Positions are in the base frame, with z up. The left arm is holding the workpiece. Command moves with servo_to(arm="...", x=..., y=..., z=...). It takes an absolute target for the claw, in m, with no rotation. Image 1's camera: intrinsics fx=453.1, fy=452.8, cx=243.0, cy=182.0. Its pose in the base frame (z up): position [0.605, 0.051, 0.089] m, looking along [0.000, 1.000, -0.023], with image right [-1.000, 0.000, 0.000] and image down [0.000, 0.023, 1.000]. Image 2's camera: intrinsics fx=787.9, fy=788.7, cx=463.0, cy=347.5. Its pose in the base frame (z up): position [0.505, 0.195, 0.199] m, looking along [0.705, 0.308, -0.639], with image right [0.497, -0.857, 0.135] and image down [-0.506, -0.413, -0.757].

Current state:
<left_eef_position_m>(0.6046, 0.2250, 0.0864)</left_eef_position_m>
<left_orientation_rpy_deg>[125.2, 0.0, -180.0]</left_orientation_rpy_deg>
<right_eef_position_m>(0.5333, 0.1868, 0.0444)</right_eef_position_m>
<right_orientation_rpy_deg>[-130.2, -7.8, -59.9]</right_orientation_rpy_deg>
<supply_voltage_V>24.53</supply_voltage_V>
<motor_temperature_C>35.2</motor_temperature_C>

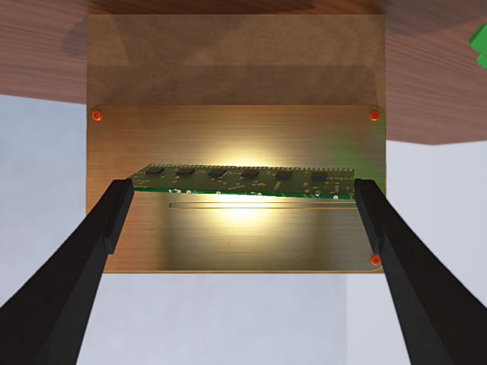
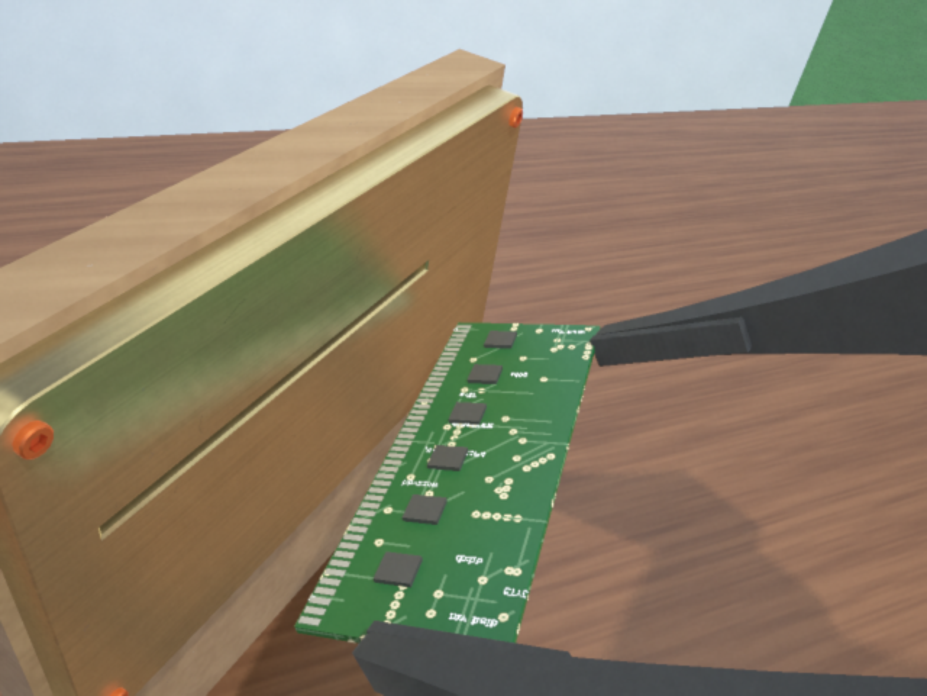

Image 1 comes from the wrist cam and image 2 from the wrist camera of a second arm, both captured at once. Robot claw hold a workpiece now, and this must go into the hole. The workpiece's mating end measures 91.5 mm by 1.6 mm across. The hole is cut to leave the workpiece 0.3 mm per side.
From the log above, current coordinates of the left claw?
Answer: (0.6046, 0.2250, 0.0864)

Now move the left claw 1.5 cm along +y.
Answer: servo_to(arm="left", x=0.6046, y=0.2400, z=0.0864)

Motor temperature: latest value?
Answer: 35.2 C
